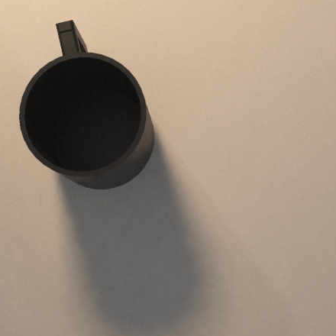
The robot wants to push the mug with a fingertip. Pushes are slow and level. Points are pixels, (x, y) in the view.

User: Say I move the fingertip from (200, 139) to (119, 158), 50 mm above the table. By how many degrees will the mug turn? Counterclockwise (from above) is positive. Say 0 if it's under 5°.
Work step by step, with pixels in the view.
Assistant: In the view, it goes mostly left.
The center of mass is at (92, 120).
The push's line passes below the center of mass.
Pushing left, below the center of mass, turns it clockwise.
Answer: -36
